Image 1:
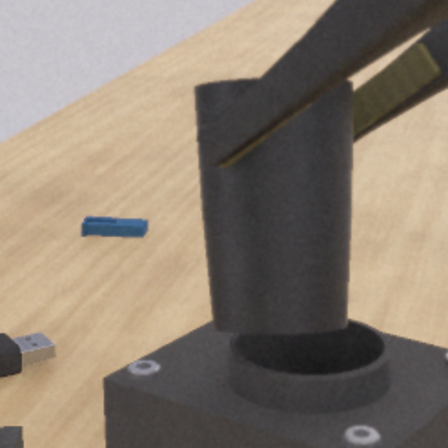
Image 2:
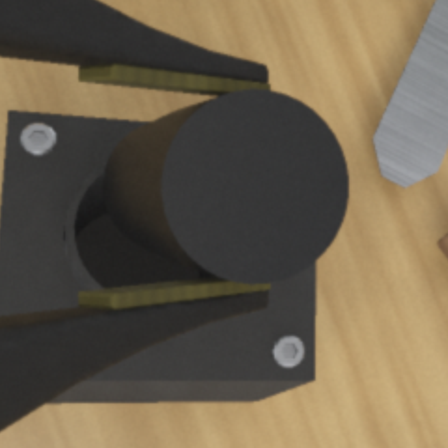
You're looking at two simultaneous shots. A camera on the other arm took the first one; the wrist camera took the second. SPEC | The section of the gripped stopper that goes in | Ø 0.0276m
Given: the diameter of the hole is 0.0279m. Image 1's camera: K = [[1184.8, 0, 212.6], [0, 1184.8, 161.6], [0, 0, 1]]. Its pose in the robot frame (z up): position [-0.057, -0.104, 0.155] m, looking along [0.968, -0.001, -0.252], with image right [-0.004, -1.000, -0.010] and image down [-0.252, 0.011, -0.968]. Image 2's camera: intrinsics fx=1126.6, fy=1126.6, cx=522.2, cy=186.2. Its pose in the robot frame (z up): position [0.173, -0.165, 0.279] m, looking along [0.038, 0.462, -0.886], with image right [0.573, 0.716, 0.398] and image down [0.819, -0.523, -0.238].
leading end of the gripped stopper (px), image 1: (279, 327)
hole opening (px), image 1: (309, 343)
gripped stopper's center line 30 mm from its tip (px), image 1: (275, 162)
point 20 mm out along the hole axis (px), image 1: (310, 241)
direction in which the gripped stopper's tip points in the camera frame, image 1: [0.03, 1.00, -0.04]
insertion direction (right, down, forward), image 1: [0.01, 0.97, 0.25]
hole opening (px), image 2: (155, 229)
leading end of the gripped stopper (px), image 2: (172, 186)
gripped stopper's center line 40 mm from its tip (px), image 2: (250, 186)
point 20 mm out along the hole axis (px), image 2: (168, 205)
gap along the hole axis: 5.2 mm
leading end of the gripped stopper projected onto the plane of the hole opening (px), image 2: (168, 193)
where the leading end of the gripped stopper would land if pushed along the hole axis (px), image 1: (279, 353)

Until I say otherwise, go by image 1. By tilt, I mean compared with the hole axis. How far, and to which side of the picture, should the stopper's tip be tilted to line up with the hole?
2.0° to the left

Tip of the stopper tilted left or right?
Right

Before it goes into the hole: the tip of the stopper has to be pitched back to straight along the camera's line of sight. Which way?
Away from the lens

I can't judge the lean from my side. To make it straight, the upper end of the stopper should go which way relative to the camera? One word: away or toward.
toward

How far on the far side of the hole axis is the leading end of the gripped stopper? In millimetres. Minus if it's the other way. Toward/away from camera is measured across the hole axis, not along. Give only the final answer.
-4.9

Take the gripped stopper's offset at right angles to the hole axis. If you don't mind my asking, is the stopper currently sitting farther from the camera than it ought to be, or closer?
closer
